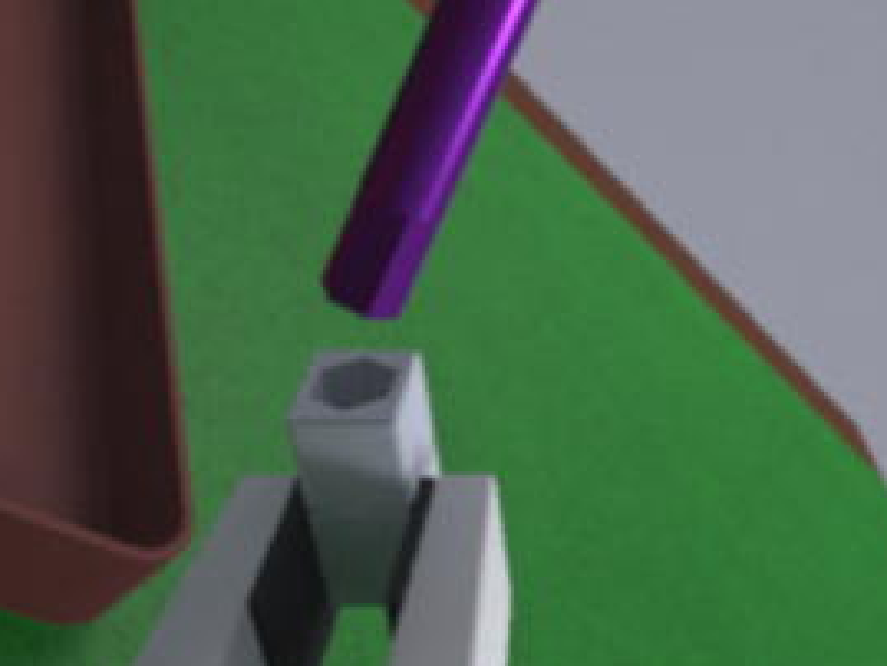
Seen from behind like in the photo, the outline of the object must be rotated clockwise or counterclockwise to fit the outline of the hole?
clockwise

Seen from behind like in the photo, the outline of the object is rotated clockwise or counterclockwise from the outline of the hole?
counterclockwise

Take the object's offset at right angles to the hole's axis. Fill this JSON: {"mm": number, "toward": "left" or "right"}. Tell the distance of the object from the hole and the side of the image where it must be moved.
{"mm": 1.6, "toward": "left"}

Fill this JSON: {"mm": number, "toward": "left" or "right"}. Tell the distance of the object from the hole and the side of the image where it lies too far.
{"mm": 1.6, "toward": "right"}

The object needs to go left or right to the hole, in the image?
Left

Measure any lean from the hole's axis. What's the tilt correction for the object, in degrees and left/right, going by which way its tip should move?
31° right

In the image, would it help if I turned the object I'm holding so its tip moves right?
Yes

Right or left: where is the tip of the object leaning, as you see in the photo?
left

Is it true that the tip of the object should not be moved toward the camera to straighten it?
Yes

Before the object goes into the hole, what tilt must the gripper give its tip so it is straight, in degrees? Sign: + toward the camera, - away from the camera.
-9°
